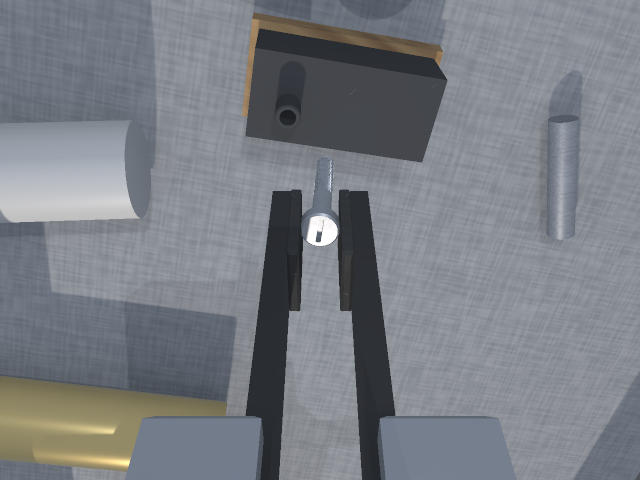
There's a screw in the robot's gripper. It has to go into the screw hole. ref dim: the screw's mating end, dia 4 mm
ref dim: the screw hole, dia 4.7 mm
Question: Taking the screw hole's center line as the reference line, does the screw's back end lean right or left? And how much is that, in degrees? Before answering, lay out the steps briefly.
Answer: Tip at (325, 163)
20 mm back along its center line: (321, 207)
If it were straight, that would be at (329, 209)
The difference has a component of 7.6 px left
At about 4.92 px/mm, that's 7.6 / 4.92 = 1.5 mm
Its back end leans asin(1.5 / 20) = 4° that way, so its tip points right
=> 4 degrees left
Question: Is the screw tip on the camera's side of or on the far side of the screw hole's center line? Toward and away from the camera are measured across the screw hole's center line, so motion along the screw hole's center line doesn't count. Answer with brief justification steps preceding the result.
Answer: Tip at (325, 163), screw hole at (287, 117)
Gap along the axis ≈ 31.7 mm
Pushed straight in, it lands at (321, 110)
Its miss has a component of 6.3 px towards the camera
Scale that way ≈ 3.4 px/mm
Offset = 6.3 / 3.4 = 1.9 mm
=> camera's side
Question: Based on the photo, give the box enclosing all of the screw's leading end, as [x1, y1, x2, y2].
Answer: [316, 155, 334, 171]
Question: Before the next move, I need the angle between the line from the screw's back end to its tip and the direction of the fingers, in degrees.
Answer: 5
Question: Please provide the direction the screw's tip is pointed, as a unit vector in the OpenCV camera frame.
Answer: [0.05, -0.56, 0.83]
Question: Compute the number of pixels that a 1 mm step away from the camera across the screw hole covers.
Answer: 3.4
